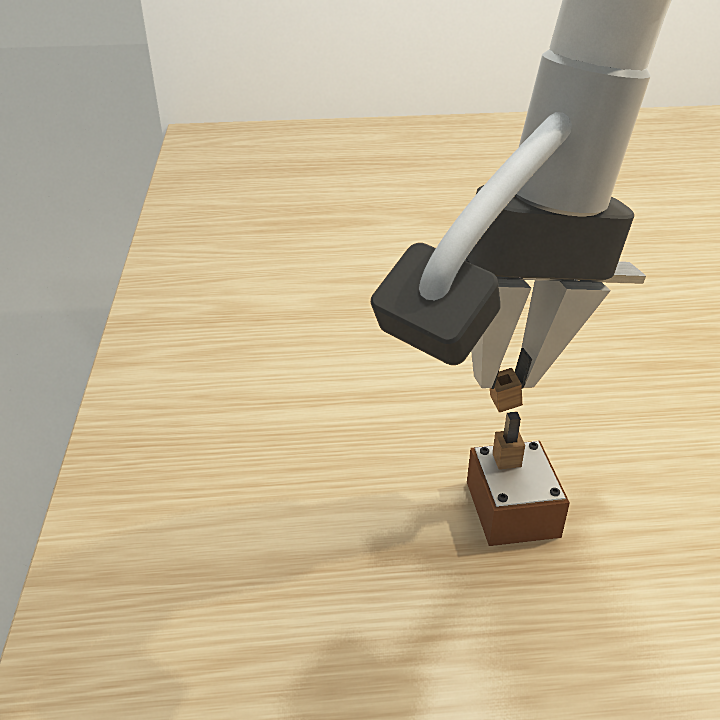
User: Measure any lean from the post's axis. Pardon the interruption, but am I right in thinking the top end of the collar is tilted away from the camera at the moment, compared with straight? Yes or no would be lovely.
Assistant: No
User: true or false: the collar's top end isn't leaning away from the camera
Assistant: true
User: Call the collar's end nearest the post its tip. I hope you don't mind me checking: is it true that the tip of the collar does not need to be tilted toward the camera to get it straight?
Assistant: No
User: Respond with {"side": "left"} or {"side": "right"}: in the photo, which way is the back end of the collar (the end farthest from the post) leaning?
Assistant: {"side": "left"}
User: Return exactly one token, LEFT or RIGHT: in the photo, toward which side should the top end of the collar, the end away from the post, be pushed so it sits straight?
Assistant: RIGHT
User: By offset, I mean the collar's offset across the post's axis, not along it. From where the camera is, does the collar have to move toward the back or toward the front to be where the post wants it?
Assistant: front
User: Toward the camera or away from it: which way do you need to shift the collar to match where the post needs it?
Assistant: Toward
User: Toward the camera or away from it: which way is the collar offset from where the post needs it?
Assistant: Away
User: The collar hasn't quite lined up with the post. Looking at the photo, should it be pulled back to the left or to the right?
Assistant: It should be pulled back to the right.
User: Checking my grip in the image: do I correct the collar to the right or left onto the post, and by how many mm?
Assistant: Right, 6 mm
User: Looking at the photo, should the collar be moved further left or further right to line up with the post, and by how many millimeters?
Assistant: Further right, 6 mm
